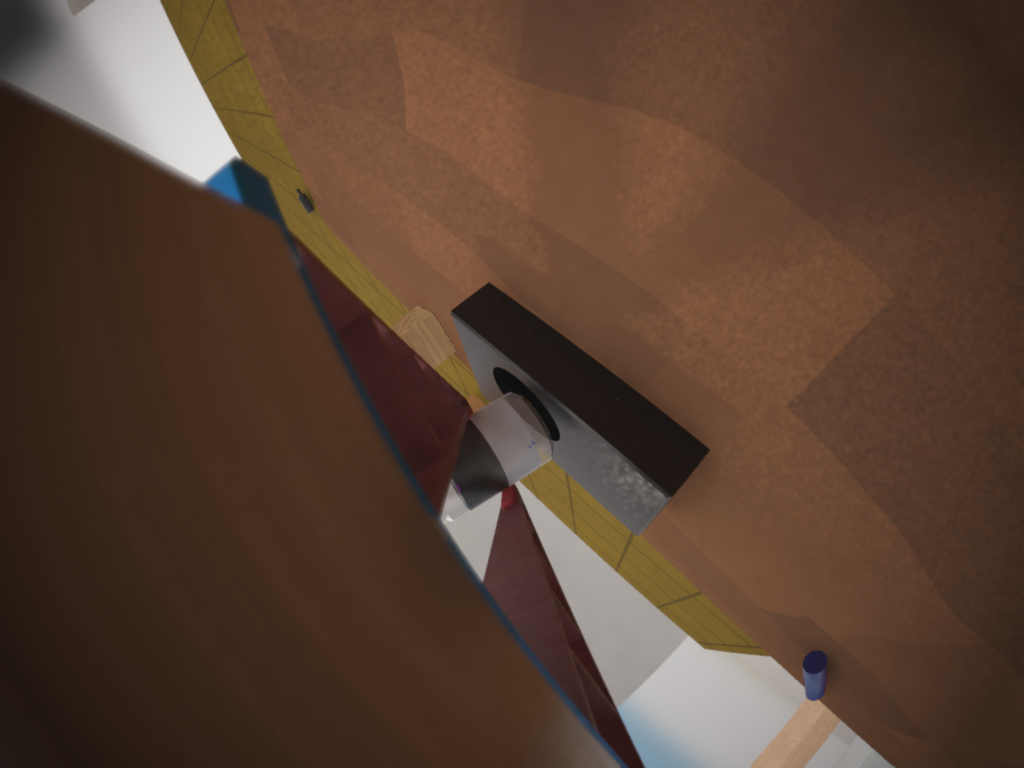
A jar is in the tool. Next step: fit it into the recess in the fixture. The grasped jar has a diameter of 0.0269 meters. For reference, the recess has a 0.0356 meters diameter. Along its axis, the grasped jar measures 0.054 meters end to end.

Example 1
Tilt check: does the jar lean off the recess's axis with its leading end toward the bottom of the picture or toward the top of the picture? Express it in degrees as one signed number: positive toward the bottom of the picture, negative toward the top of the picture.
10
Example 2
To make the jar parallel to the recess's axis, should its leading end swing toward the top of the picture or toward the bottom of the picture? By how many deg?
up, 10 deg
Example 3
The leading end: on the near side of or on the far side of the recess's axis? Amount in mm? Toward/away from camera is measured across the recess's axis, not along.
near side, 10.1 mm
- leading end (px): (533, 423)
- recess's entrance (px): (525, 405)
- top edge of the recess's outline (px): (493, 369)
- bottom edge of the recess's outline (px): (557, 440)
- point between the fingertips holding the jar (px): (487, 449)
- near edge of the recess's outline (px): (535, 394)
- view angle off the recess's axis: 75 deg
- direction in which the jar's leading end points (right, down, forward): [0.83, -0.48, 0.29]
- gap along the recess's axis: 5.1 mm
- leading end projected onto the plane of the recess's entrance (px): (543, 414)
